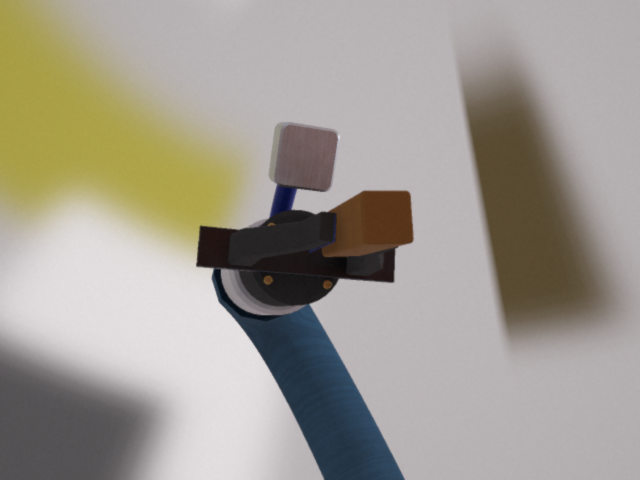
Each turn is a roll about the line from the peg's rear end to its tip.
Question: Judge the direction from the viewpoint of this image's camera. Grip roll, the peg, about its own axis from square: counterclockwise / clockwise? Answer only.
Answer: counterclockwise
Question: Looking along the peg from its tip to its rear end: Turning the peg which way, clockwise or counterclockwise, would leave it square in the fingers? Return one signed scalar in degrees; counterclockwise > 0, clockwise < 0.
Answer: -7
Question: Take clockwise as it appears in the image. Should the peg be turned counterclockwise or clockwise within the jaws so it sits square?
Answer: clockwise
